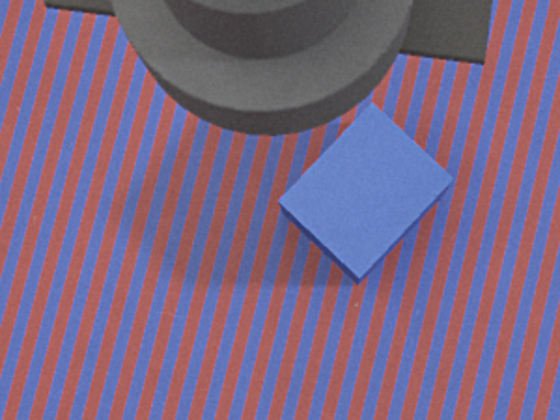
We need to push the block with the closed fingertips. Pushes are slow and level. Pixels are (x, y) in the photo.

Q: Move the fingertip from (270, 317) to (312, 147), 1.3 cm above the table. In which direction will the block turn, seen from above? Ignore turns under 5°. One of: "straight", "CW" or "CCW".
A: CW
